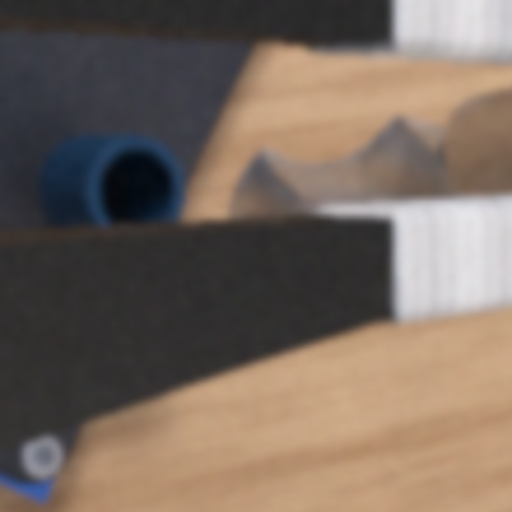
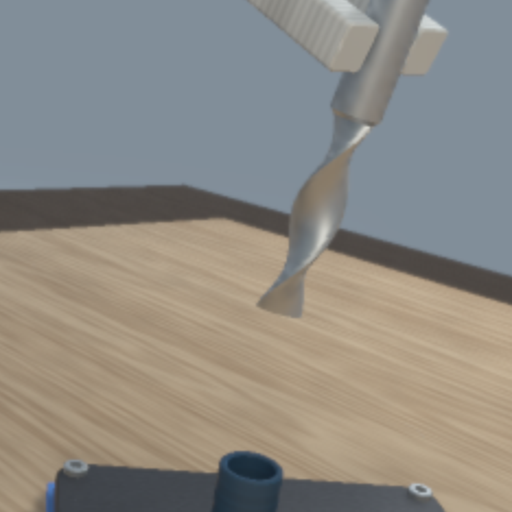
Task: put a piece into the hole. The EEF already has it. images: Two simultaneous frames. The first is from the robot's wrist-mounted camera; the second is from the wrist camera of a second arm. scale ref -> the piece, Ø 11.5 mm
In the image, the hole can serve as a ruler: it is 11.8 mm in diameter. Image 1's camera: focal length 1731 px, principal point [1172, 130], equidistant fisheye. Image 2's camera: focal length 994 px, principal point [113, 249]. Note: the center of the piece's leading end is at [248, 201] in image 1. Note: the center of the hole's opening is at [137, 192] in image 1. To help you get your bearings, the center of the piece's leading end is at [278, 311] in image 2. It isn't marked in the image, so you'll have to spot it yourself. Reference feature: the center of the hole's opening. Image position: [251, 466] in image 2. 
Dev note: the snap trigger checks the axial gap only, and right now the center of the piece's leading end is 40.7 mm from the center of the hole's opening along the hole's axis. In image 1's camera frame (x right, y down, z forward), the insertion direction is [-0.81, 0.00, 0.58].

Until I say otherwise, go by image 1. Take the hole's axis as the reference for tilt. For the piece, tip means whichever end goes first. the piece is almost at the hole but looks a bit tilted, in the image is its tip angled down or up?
its tip is angled down.
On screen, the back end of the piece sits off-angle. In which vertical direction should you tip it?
Down
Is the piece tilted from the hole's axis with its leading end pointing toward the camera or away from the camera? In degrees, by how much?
6° toward
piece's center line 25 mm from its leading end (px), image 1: [360, 178]
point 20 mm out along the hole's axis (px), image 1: [188, 196]
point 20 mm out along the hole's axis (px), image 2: [264, 392]
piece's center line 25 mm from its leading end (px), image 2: [317, 212]
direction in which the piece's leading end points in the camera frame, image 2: [-0.29, 0.90, 0.31]
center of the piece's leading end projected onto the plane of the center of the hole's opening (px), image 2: [251, 465]
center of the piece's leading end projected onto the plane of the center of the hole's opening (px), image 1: [137, 192]
